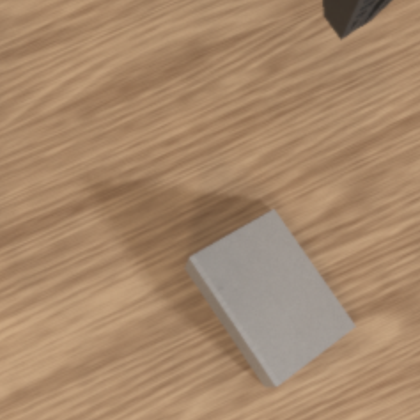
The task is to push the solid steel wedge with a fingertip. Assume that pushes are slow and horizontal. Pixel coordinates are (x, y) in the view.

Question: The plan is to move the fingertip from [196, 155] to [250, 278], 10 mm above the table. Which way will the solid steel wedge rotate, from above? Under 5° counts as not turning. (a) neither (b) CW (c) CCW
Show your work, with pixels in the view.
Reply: In the view, it goes mostly down.
The center of mass is at [260, 302].
The push's line passes through the center of mass.
Pushing down, through the center of mass, slides it with almost no turn.
Answer: a
